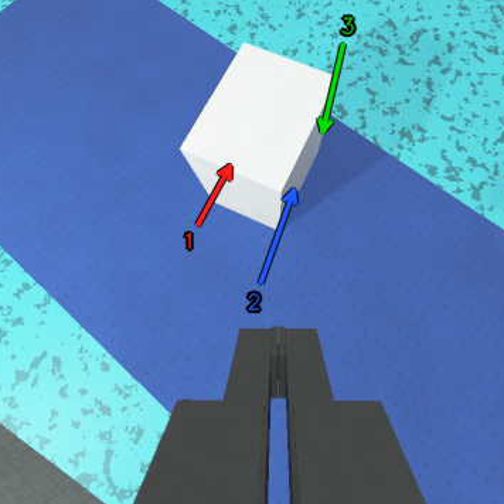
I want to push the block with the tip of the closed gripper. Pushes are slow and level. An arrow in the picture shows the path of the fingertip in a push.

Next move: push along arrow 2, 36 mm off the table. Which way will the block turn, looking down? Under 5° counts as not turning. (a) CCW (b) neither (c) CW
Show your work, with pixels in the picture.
The push goes from (260, 282) to (293, 190).
In the picture, it goes mostly up.
The center of mass is at (264, 150).
The push's line passes right of the center of mass.
Pushing up, right of the center of mass, turns it counterclockwise.
Answer: a
